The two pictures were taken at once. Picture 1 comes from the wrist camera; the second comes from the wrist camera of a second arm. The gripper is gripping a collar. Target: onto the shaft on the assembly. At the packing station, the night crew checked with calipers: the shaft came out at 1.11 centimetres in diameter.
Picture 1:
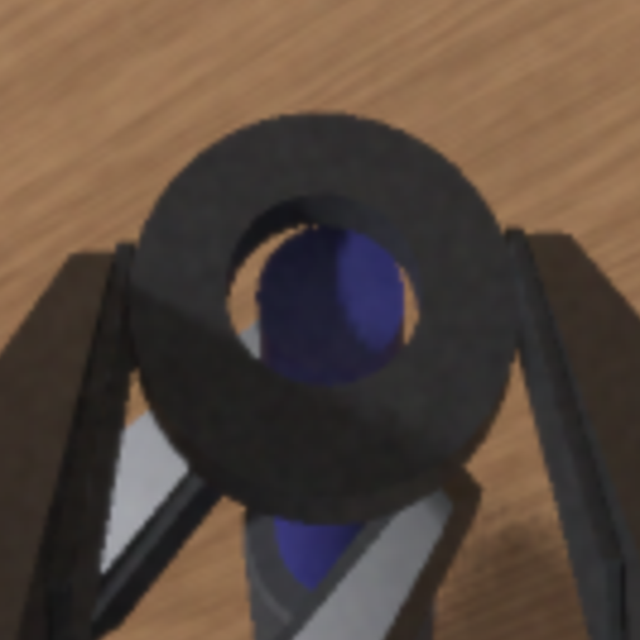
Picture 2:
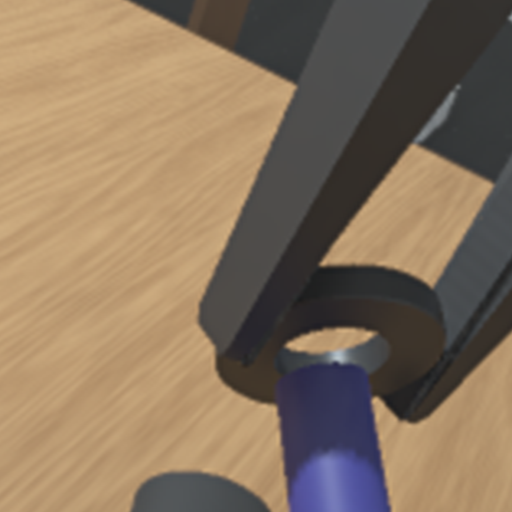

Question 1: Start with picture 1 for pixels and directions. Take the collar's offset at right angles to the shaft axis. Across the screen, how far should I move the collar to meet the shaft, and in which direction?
0.6 mm to the right
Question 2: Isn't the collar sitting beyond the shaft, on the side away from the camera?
No
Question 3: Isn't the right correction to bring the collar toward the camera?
No
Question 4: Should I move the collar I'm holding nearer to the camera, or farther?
I should move it farther.
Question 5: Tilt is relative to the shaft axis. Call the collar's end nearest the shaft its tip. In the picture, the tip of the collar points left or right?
left
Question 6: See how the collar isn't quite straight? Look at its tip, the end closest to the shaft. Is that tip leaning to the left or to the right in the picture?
Left
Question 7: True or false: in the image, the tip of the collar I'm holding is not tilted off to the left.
False
